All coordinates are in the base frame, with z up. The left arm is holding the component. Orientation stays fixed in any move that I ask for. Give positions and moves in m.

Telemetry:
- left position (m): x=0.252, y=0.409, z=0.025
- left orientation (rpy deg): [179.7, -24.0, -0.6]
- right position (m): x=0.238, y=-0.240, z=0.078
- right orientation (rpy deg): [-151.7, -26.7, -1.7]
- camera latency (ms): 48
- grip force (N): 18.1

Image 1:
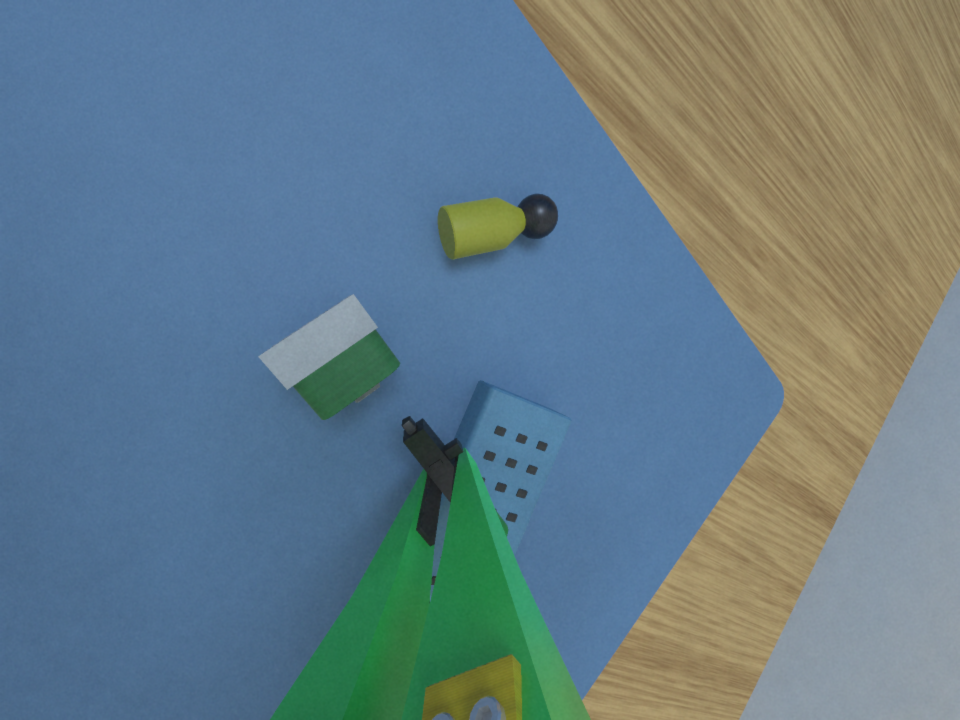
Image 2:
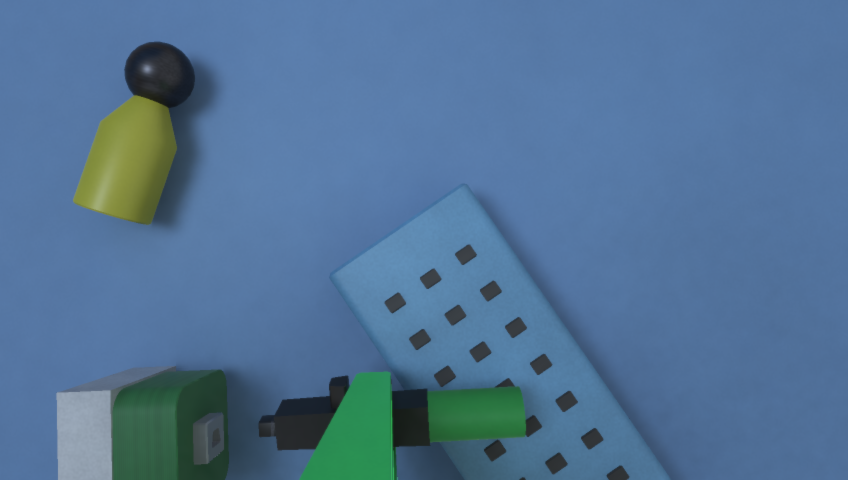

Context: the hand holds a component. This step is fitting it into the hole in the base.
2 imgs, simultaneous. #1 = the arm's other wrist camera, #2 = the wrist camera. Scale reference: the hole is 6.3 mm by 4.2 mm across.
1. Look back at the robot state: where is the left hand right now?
x=0.252, y=0.409, z=0.025

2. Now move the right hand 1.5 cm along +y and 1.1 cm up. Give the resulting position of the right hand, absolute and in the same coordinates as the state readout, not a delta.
x=0.238, y=-0.225, z=0.089
